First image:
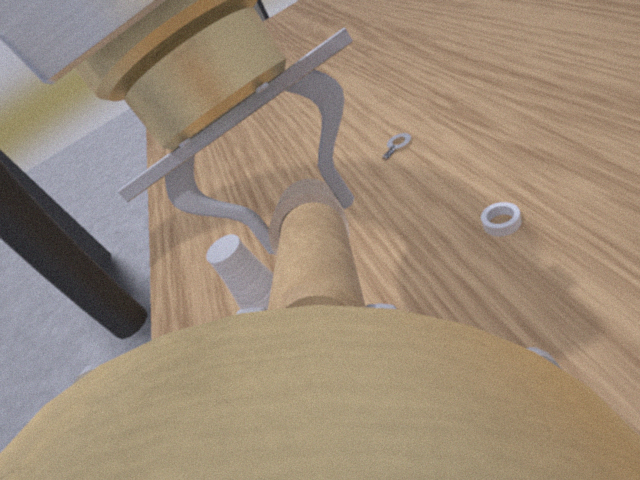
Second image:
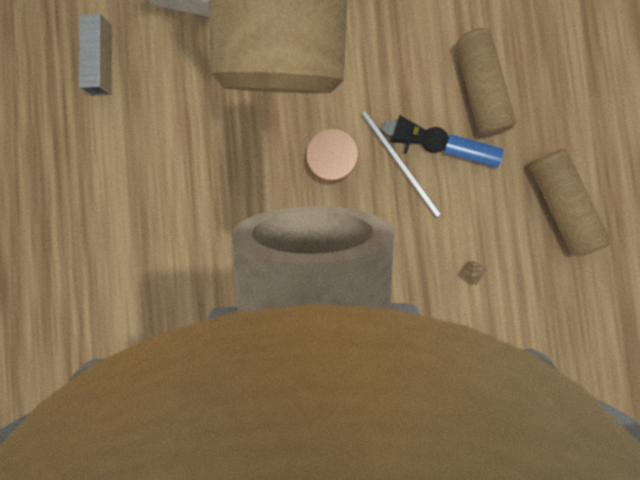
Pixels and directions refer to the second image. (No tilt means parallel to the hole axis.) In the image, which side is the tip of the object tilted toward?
Left
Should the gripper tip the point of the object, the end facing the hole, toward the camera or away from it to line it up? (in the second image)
Away from it
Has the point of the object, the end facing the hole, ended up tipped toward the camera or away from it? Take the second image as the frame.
Toward the camera
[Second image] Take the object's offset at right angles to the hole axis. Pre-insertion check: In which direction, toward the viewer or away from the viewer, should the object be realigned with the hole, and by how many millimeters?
Away from the viewer, 4.8 mm
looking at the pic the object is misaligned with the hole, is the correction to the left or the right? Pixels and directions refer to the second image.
to the right
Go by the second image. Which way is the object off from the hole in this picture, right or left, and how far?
Left, 5.5 mm
